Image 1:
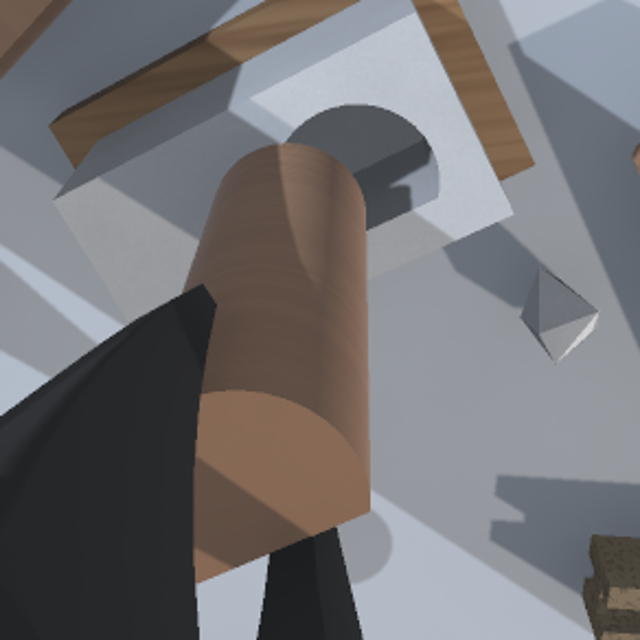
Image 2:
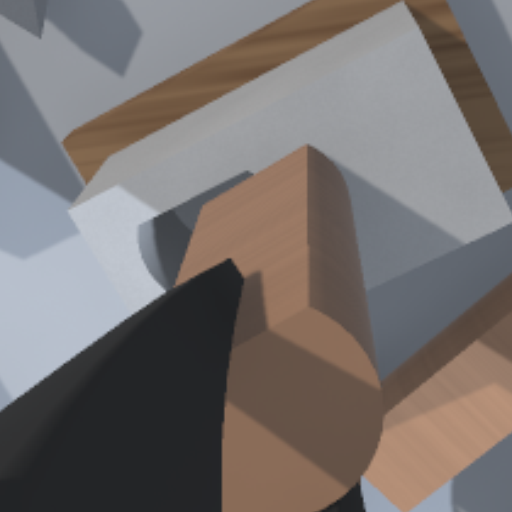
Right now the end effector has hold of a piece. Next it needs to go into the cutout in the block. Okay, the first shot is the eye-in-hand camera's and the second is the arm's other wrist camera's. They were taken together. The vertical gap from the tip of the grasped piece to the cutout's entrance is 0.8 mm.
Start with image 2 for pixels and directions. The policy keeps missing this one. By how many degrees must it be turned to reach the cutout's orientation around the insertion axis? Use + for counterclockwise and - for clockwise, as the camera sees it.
-3°
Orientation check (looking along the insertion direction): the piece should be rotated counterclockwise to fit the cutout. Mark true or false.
False
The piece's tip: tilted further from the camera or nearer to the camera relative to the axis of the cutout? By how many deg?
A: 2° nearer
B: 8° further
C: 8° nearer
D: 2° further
D
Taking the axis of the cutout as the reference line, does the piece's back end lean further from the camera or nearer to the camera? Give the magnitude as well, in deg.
2° nearer
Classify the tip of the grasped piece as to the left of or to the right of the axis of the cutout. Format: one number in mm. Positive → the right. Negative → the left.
11
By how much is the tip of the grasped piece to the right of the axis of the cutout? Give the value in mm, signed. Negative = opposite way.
11
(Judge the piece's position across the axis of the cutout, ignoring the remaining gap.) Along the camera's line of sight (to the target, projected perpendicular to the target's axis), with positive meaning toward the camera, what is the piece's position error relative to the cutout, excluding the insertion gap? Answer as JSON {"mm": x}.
{"mm": 9}
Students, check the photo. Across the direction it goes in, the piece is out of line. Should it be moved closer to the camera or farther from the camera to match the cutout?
Farther
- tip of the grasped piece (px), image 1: (288, 215)
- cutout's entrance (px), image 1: (355, 184)
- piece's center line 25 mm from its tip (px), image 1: (279, 272)
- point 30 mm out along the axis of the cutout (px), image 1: (358, 244)
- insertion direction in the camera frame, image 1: [0.11, -0.36, 0.93]
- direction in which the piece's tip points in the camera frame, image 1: [0.13, -0.40, 0.91]
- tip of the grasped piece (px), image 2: (276, 210)
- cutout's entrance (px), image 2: (214, 237)
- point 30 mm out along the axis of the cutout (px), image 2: (196, 296)
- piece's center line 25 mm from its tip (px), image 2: (272, 250)
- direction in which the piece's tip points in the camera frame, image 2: [0.06, -0.27, 0.96]
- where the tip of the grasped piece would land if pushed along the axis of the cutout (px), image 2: (276, 208)
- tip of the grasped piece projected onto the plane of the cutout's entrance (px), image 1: (289, 214)
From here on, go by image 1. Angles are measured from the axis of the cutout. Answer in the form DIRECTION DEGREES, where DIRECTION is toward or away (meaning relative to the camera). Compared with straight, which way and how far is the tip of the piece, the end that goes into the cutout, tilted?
toward 2
